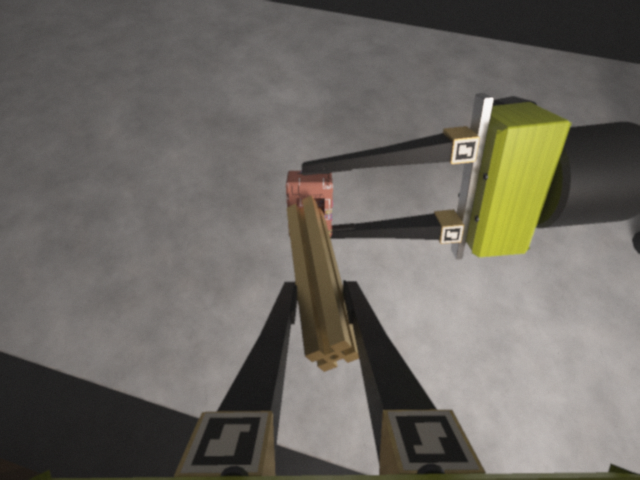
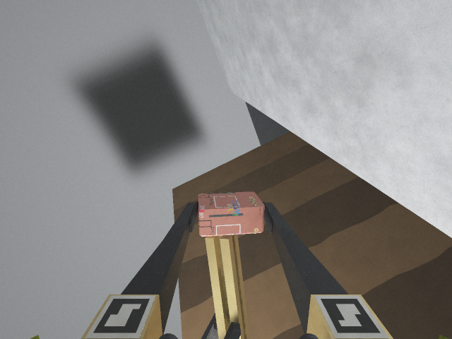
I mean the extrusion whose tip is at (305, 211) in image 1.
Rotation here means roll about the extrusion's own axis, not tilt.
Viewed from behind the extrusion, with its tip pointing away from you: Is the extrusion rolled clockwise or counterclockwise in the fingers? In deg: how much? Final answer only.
Counterclockwise, 27 degrees

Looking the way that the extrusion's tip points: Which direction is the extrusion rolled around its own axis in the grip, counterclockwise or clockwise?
Counterclockwise

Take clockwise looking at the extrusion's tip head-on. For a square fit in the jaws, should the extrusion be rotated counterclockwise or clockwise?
Counterclockwise
